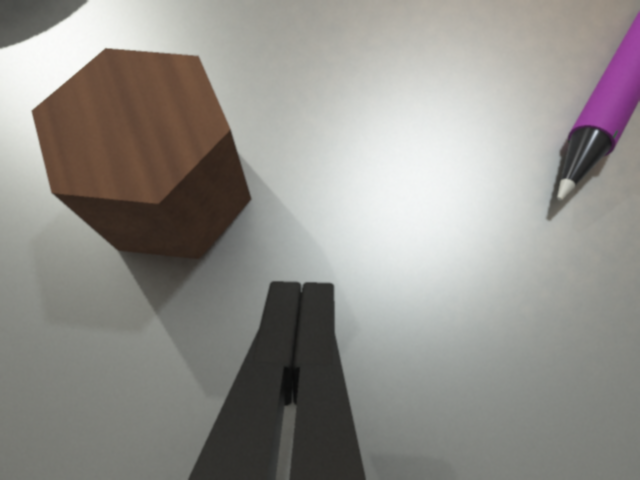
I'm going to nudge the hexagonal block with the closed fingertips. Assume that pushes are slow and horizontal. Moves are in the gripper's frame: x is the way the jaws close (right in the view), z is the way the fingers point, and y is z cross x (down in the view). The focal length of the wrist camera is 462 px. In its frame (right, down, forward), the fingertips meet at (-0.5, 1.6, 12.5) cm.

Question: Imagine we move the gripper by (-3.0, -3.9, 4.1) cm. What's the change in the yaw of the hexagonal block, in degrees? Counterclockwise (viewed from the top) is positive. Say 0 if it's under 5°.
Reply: 28
